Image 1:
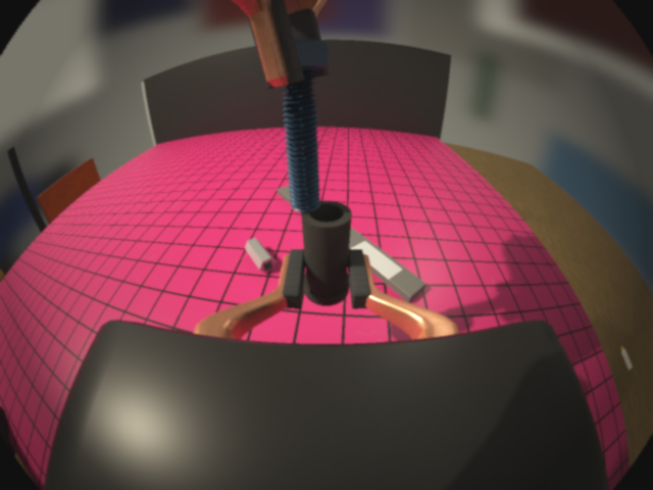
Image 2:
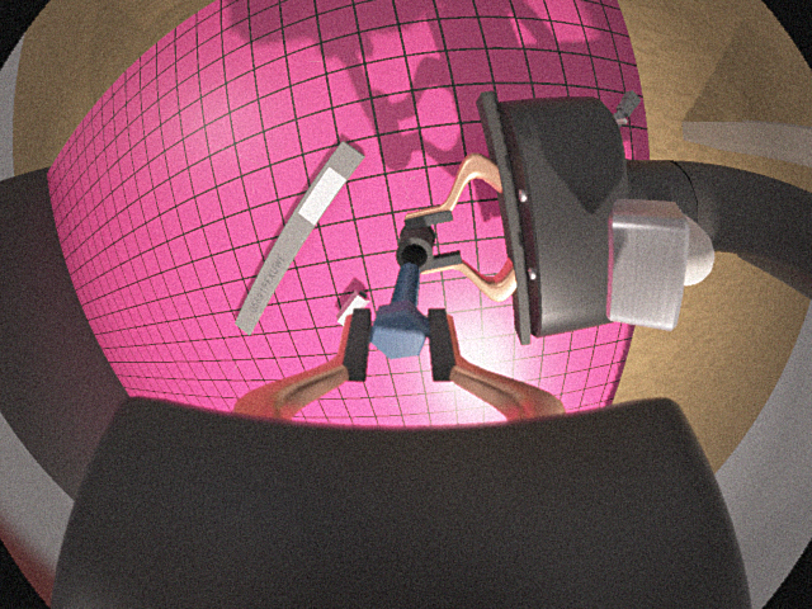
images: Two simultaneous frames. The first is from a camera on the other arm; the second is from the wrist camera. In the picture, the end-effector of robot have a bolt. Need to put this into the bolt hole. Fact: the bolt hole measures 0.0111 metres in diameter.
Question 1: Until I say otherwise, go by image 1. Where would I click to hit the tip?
(305, 205)
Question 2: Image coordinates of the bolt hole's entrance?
(326, 212)
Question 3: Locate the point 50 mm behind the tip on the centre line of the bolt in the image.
(297, 45)
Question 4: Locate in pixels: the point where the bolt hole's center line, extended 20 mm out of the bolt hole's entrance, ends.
(326, 152)
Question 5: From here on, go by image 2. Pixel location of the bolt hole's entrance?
(414, 256)
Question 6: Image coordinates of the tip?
(409, 273)
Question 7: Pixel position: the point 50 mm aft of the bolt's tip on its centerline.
(398, 337)
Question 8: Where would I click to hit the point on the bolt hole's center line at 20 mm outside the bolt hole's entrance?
(412, 272)
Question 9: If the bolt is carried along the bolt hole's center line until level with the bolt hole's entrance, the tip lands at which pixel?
(409, 273)
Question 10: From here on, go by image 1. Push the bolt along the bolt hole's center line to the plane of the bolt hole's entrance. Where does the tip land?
(305, 206)
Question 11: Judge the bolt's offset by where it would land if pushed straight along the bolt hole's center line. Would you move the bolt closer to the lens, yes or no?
Yes
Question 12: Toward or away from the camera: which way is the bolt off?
Away from the camera
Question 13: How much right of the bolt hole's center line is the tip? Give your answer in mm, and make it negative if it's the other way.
-6.7
